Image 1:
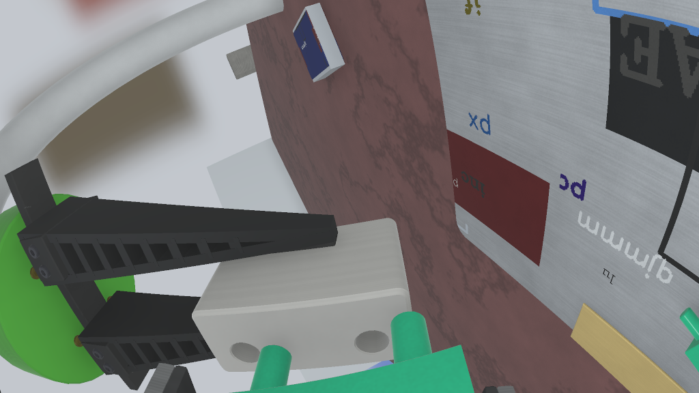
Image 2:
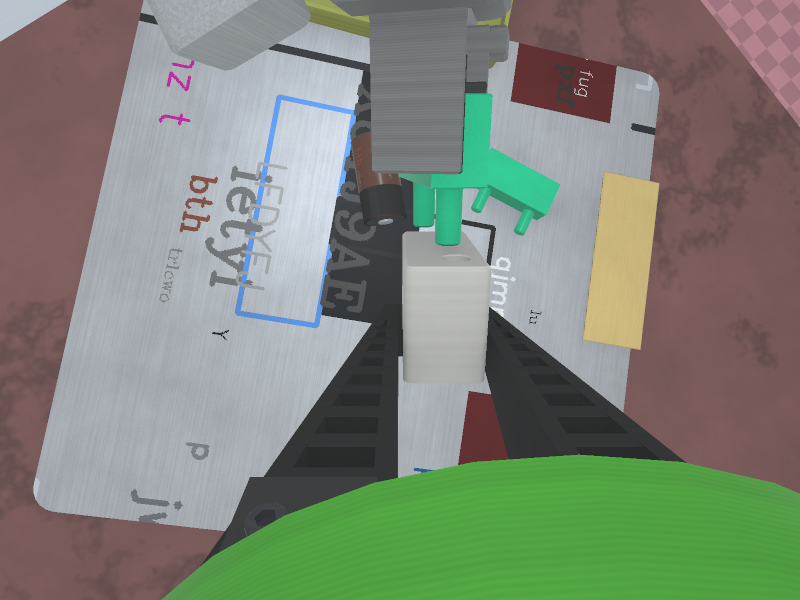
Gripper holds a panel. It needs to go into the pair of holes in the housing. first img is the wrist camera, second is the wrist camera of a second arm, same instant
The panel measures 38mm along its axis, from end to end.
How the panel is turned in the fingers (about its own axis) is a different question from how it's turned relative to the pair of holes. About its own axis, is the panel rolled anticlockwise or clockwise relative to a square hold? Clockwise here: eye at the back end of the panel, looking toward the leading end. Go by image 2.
Anticlockwise

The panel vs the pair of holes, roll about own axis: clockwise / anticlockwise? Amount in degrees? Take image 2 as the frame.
Anticlockwise, 10 degrees

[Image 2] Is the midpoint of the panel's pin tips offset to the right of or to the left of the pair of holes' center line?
Left

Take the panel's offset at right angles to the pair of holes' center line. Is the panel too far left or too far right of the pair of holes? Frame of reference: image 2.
left

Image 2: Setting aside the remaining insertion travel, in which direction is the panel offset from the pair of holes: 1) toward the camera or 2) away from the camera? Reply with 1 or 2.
2

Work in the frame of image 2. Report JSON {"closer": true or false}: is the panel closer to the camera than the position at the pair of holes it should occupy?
{"closer": false}
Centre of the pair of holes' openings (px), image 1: (306, 350)
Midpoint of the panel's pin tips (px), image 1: (338, 340)
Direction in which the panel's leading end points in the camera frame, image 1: [0.02, -0.40, 0.92]
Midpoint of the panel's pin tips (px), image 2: (434, 234)
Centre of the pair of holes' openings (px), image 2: (450, 245)
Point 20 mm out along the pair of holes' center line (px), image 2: (453, 176)
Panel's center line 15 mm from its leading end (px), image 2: (435, 185)
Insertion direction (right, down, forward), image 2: [0.00, 0.95, 0.32]
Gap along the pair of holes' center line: 1.9 mm
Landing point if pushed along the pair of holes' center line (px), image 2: (434, 240)
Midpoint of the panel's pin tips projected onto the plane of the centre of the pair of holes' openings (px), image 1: (339, 334)

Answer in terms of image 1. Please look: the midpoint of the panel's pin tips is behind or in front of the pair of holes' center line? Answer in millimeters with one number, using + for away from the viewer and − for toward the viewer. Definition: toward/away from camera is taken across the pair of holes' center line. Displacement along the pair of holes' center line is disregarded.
-6.7
